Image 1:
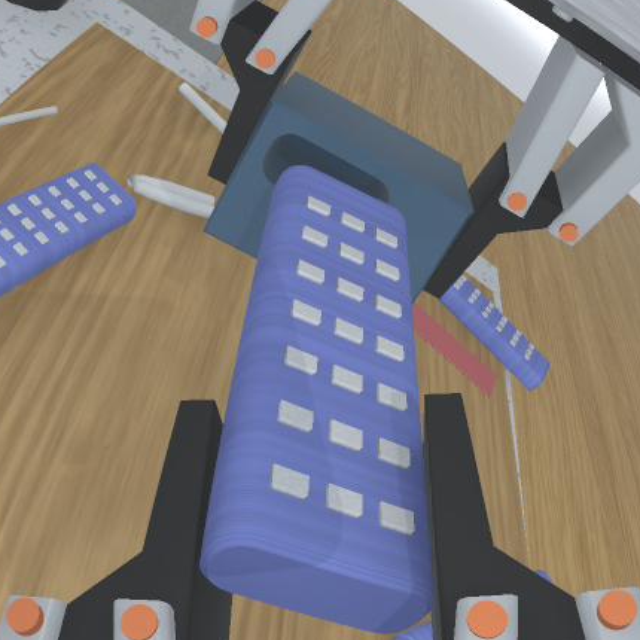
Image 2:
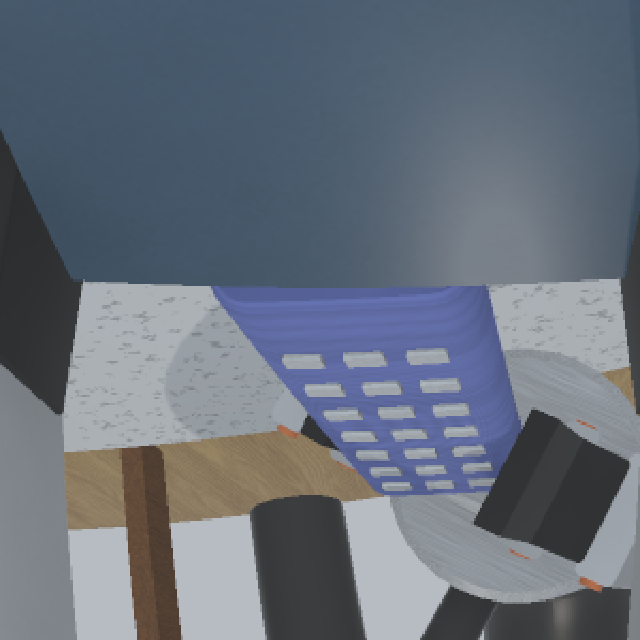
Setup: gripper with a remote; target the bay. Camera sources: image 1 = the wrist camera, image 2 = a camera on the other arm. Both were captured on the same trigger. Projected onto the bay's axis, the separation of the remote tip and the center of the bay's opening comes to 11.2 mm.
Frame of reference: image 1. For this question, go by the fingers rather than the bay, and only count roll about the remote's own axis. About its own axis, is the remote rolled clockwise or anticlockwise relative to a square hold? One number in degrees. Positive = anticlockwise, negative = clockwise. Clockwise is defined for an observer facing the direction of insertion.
-31
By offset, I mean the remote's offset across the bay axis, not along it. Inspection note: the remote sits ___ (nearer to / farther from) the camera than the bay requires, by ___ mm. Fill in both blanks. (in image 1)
Farther from, 1.6 mm
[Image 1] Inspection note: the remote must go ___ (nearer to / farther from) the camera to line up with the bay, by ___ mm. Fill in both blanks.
Nearer to, 1.6 mm
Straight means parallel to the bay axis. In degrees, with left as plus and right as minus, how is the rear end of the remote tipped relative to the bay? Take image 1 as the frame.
-4°
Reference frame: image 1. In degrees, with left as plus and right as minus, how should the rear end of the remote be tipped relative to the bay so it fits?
+4°
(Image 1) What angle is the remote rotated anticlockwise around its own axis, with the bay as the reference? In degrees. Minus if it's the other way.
0
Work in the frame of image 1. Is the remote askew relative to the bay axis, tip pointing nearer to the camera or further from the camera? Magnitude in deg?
9° nearer
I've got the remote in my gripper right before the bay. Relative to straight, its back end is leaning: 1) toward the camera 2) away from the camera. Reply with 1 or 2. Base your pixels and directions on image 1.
2
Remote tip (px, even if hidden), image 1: (340, 207)
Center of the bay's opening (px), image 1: (325, 181)
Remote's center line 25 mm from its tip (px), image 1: (335, 268)
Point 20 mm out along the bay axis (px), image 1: (317, 208)
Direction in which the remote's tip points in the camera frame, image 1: [-0.06, -0.61, 0.79]
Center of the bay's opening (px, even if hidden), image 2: (282, 201)
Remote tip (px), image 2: (338, 255)
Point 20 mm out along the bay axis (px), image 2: (303, 296)
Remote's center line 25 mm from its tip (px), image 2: (377, 331)
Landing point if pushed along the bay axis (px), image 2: (329, 199)
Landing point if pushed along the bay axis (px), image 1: (343, 193)
